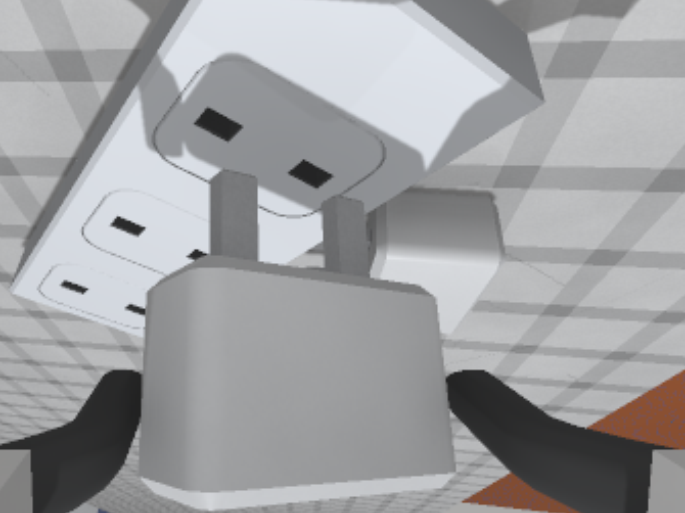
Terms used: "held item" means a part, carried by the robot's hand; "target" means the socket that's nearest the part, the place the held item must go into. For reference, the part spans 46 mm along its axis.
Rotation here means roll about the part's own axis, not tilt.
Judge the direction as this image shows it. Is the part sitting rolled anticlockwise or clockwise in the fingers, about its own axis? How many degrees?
Clockwise, 29°
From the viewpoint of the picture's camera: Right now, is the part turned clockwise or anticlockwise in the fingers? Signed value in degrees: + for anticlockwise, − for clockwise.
-29
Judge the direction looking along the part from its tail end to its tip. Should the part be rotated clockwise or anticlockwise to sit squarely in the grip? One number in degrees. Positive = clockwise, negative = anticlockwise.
-29
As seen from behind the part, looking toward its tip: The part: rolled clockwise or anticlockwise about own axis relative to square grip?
Clockwise
